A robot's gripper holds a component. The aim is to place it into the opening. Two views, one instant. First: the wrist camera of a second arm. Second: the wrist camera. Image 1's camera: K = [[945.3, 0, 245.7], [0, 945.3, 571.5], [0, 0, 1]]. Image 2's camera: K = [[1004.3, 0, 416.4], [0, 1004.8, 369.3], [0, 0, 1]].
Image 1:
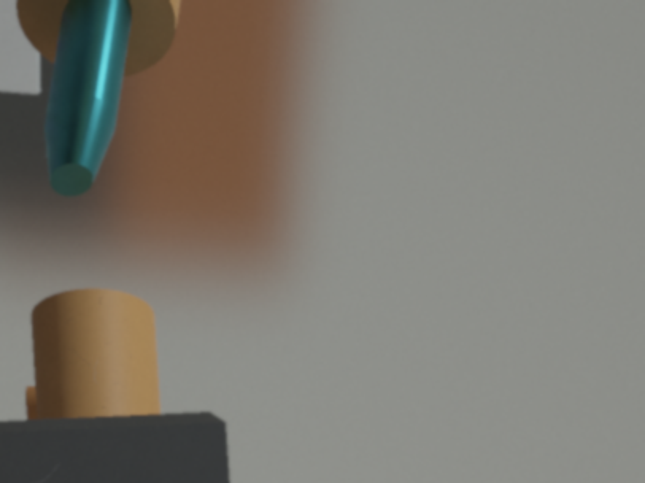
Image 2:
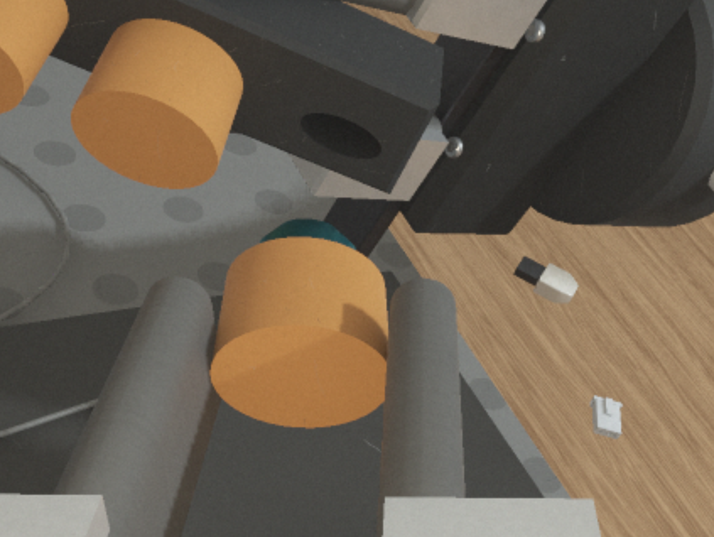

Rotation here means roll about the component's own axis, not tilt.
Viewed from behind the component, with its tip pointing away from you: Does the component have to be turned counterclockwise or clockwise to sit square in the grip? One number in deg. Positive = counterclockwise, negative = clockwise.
+7.5

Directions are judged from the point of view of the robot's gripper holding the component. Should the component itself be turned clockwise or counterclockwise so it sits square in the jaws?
Counterclockwise

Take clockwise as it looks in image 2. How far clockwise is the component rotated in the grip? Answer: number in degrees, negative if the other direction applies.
+7.5

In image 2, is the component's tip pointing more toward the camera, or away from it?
Away
